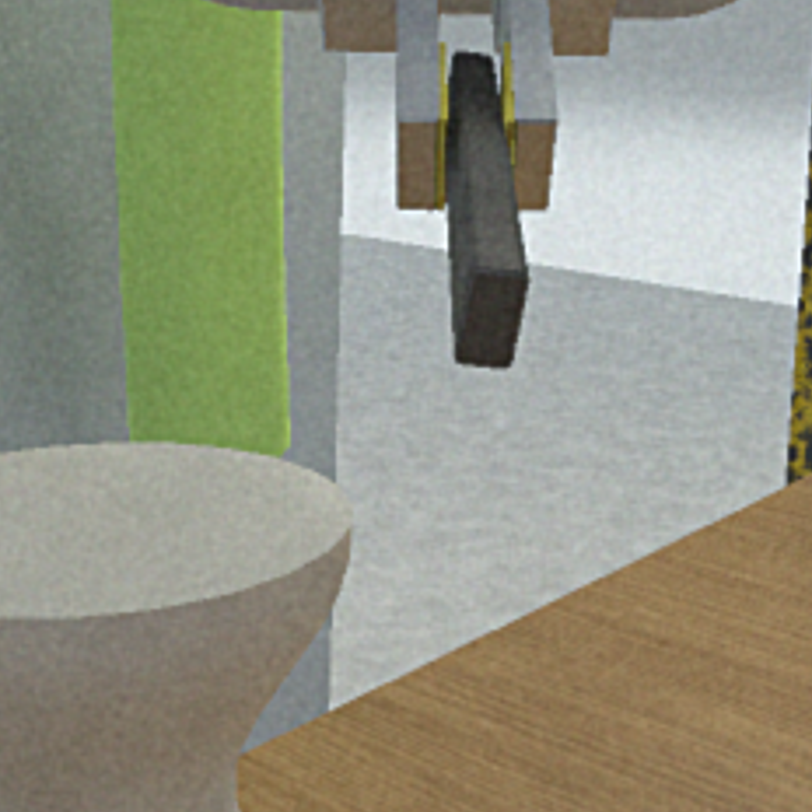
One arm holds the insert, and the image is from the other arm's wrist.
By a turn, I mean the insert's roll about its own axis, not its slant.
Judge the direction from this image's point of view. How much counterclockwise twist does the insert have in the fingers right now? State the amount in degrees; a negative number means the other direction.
-8

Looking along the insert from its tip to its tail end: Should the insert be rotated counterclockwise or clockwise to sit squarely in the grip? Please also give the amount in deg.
8° counterclockwise

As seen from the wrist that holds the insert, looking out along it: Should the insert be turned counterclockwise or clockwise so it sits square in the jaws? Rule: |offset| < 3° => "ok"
Clockwise
